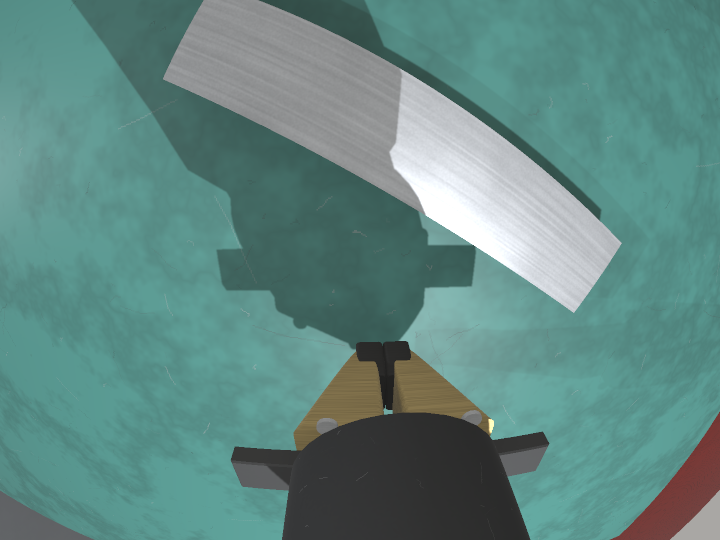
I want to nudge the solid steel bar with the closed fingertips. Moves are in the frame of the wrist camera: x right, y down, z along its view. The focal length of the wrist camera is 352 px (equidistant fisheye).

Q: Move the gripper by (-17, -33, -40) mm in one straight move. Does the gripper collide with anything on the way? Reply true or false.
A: false

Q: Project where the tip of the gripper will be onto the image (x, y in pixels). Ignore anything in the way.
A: (327, 279)

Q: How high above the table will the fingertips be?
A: 36 mm

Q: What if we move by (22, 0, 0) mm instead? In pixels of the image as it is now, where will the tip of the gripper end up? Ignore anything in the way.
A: (436, 358)
